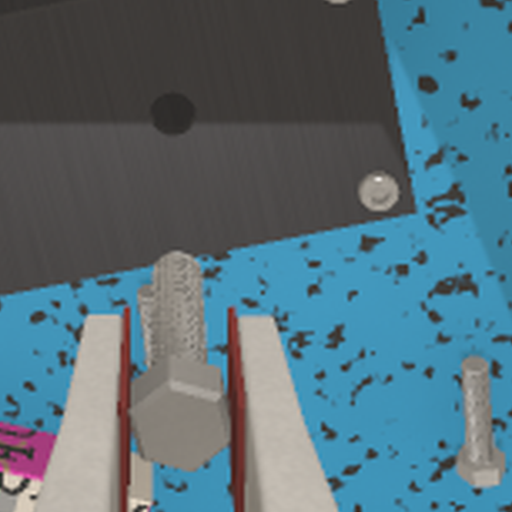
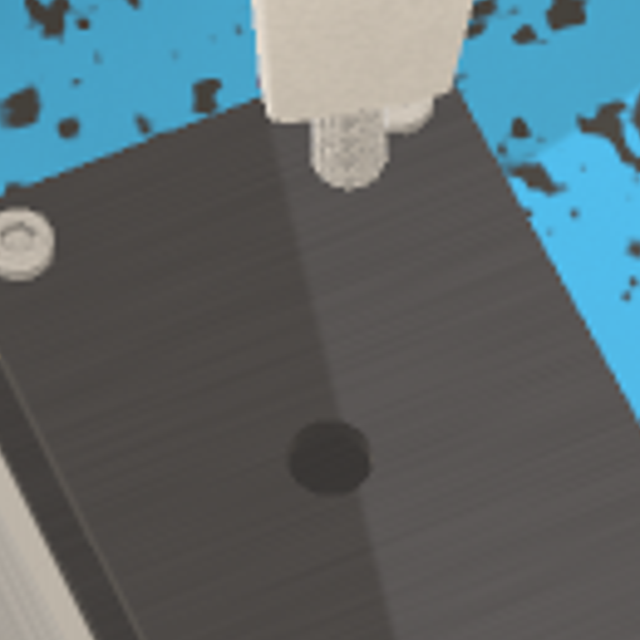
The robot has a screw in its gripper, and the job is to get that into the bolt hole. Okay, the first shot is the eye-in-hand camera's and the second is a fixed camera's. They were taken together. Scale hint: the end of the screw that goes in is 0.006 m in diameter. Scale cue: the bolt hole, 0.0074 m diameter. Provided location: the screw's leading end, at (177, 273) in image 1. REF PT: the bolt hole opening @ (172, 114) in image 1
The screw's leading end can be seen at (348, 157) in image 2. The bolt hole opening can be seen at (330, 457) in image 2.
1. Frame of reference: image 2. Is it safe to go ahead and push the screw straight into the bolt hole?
Yes. It's lined up and straight, so push it straight in.
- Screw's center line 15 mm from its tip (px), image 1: (178, 347)
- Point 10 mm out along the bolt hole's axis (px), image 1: (173, 140)
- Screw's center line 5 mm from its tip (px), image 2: (350, 123)
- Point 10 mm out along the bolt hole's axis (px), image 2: (333, 399)
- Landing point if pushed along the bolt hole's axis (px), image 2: (330, 457)
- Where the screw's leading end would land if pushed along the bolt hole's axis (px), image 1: (172, 114)
